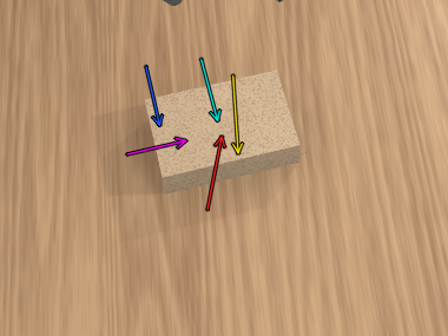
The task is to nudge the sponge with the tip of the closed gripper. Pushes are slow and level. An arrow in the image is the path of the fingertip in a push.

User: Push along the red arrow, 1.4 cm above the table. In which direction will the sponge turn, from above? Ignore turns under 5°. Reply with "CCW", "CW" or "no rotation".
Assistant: no rotation

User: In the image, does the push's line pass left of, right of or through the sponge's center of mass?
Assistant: Through it

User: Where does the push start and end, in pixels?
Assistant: From (207, 209) to (221, 136)
